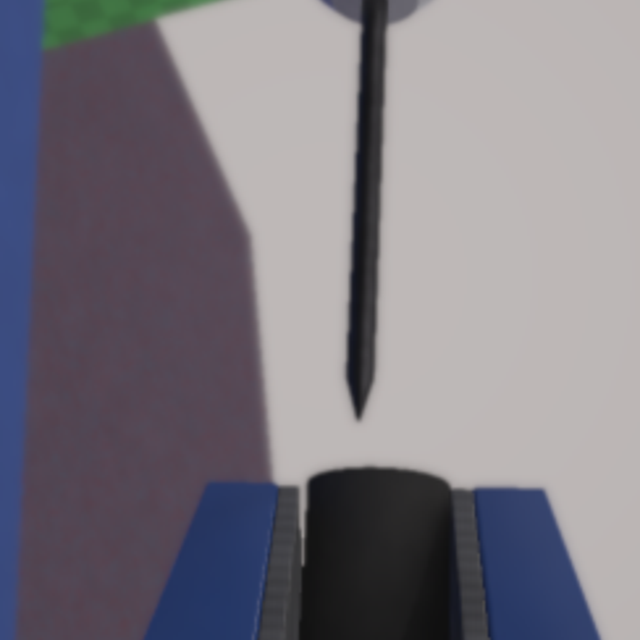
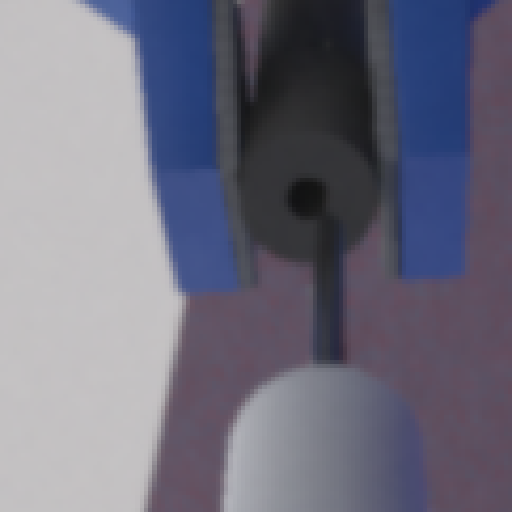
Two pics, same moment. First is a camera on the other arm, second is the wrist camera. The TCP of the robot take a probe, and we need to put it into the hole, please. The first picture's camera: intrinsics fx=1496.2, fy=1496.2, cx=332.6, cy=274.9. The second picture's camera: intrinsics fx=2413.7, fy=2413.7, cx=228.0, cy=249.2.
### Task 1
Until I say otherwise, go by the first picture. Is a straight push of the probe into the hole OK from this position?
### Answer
Not yet. Swing the probe's tail end 3° toward the viewer, pivoting on its tip. Shift the probe 1.6 mm to the right. Then push it straight in.
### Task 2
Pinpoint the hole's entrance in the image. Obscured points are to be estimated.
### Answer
(378, 485)
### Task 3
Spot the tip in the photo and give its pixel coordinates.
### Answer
(358, 421)
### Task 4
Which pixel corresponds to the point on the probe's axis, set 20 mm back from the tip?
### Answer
(367, 181)
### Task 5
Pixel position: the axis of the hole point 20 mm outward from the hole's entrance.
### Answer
(386, 231)
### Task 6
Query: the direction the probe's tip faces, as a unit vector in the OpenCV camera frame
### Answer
[-0.04, 0.90, -0.42]
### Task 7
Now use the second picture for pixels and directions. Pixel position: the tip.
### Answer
(329, 214)
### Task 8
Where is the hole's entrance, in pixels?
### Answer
(308, 198)
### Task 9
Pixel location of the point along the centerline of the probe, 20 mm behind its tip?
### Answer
(328, 322)
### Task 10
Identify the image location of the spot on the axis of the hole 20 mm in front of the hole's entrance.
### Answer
(304, 288)
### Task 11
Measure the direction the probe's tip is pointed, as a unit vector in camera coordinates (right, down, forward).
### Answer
[0.04, -0.37, 0.93]
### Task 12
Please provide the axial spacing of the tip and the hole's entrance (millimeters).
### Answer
4.6
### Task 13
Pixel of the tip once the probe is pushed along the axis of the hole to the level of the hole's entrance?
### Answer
(329, 195)
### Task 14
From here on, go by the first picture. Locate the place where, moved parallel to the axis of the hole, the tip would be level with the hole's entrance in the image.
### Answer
(356, 484)
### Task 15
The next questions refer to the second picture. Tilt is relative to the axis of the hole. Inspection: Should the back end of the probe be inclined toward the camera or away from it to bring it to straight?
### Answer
The back end should be inclined 3° toward the camera.
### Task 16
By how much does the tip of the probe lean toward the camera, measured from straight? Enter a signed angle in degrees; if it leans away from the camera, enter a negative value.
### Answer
3°
